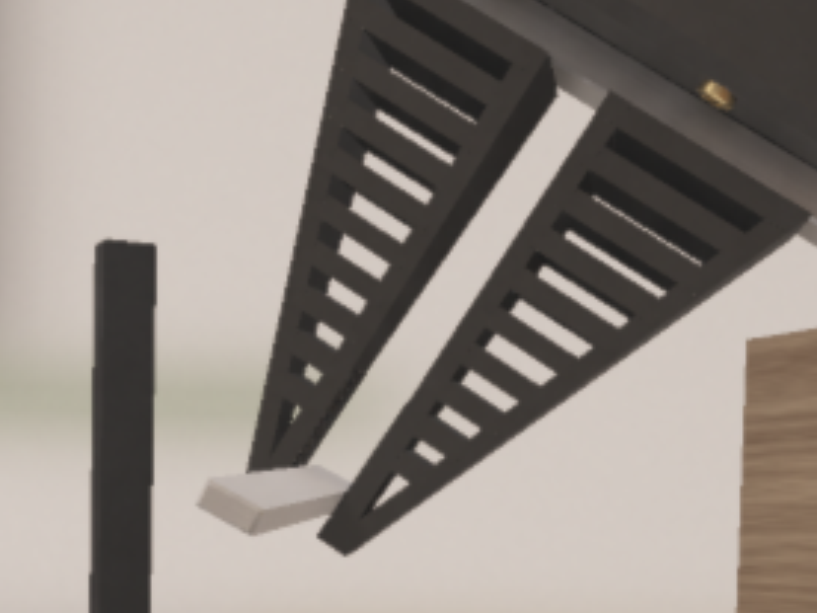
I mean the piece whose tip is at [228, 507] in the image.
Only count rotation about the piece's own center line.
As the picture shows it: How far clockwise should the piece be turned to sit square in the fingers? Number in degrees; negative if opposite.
6
